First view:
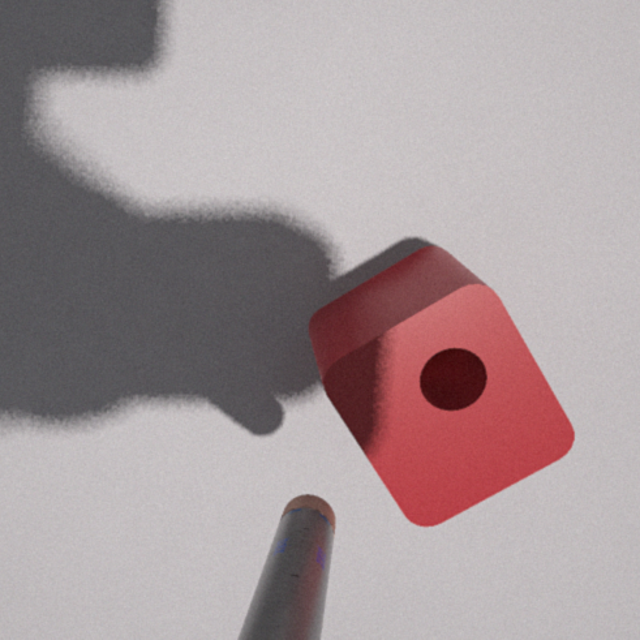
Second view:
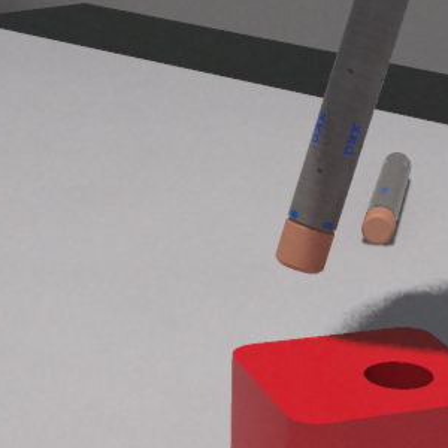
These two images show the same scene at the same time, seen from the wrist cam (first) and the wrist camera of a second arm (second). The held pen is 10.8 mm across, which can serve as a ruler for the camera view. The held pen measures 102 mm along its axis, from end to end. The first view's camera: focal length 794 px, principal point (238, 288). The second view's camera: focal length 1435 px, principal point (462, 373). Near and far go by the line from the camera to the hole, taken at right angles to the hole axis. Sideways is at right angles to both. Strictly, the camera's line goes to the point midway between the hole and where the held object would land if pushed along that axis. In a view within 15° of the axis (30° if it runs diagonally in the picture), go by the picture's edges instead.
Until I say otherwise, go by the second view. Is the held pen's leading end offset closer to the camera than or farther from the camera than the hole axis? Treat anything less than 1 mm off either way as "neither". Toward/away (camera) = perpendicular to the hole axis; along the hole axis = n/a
farther
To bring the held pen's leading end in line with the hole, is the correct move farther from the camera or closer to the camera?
closer
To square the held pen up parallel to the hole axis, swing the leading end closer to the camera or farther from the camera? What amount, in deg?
farther, 7.6 degrees
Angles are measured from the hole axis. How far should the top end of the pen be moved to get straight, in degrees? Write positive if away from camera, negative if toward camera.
-7.6°
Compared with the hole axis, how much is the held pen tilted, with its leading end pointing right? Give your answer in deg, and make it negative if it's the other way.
-14.7
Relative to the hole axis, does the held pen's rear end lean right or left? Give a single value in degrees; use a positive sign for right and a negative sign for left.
14.7
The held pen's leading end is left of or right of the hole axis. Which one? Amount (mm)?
left, 21.8 mm
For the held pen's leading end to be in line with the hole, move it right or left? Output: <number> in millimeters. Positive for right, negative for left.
21.8
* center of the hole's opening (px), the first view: (453, 379)
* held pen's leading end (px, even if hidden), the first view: (309, 519)
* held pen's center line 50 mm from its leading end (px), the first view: (282, 631)
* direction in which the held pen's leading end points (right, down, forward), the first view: [0.16, -0.02, 0.99]
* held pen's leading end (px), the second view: (298, 266)
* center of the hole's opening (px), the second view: (398, 375)
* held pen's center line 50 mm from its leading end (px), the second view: (368, 40)
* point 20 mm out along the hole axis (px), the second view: (405, 279)
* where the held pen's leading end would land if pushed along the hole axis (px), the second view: (296, 310)
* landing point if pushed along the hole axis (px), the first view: (305, 494)
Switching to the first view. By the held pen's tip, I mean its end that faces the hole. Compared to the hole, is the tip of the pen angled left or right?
Right.
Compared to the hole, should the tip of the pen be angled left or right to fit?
Left.
